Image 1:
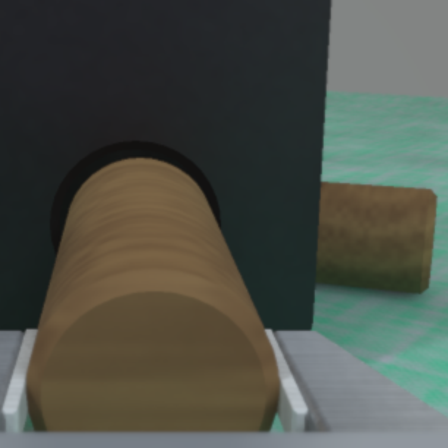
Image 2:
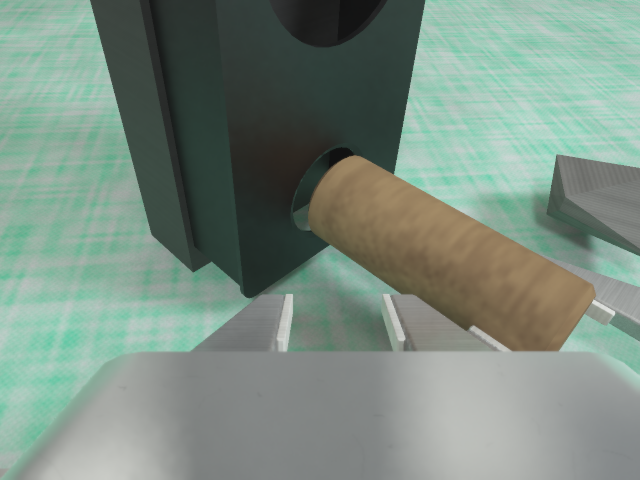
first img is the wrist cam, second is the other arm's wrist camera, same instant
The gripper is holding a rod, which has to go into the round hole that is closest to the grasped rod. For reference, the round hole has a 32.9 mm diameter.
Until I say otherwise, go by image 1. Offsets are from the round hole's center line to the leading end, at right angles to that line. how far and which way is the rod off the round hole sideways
0.9 mm right
